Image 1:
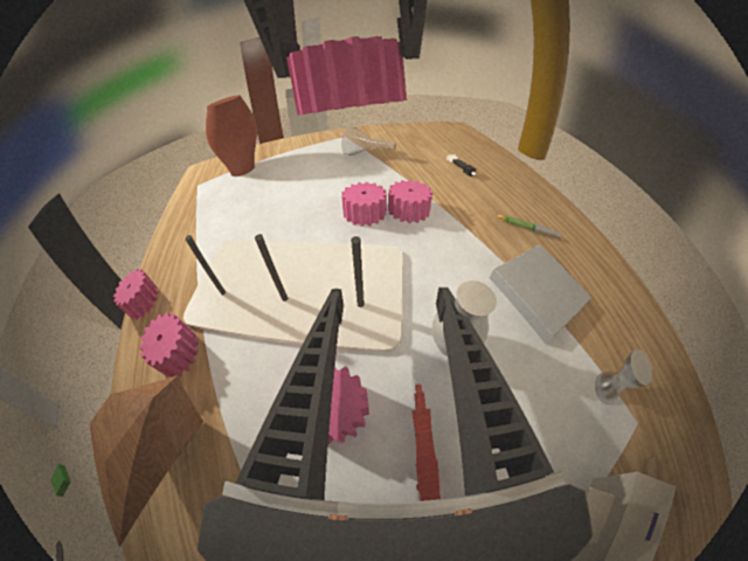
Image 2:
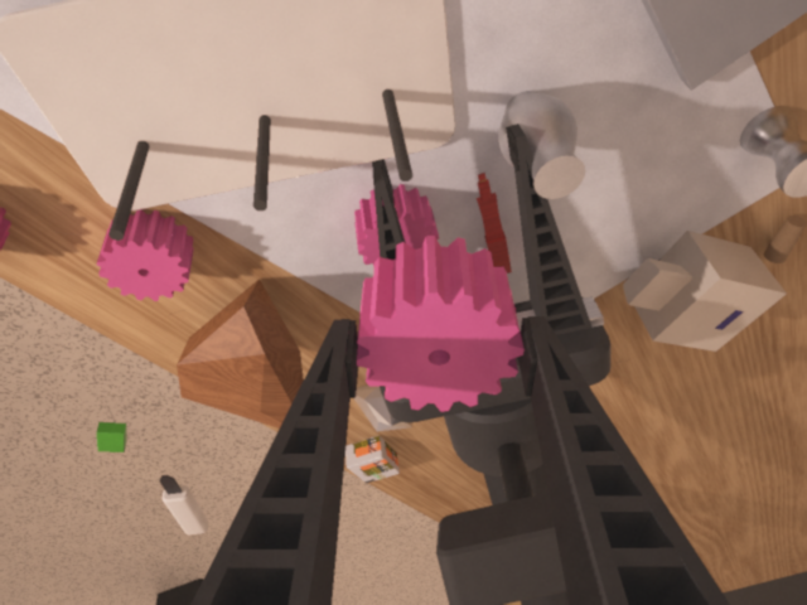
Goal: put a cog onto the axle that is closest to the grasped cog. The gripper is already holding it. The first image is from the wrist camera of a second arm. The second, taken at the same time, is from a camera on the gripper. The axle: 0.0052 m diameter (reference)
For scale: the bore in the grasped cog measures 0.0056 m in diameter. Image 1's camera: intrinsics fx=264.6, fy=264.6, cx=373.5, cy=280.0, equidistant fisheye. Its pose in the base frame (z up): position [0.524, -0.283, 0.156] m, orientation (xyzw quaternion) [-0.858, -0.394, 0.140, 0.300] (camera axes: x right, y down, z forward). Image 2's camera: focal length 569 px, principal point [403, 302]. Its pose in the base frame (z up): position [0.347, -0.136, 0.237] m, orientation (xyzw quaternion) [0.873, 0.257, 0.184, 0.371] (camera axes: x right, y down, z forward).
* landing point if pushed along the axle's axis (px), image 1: [358, 231]
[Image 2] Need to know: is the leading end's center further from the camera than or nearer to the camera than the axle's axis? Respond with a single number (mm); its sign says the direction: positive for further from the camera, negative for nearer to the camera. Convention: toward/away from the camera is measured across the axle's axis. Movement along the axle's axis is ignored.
-6.0
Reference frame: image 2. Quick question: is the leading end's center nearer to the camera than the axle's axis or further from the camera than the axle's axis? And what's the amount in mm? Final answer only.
6.0 mm nearer
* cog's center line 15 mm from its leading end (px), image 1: [346, 69]
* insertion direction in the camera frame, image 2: [-0.13, -0.74, 0.66]
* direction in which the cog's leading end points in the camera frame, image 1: [0.10, 0.75, 0.65]
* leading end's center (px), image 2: [436, 297]
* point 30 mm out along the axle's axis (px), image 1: [352, 189]
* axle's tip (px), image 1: [355, 239]
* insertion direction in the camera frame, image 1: [0.00, 0.62, 0.78]
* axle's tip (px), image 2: [406, 175]
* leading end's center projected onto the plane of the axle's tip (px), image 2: [405, 162]
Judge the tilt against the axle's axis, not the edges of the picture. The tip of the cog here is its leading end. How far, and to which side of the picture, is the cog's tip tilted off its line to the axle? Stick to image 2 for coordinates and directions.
6° to the right
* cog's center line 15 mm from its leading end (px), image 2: [438, 333]
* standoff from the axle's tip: 66.6 mm
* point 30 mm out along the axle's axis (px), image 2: [418, 229]
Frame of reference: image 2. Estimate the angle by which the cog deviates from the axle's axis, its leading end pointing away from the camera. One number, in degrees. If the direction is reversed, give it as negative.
10
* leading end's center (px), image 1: [351, 105]
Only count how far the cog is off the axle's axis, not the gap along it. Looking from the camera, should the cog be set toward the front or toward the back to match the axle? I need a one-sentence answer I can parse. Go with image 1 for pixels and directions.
It should be set toward the front.
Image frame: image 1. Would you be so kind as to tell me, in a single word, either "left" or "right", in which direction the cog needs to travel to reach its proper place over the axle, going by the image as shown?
left
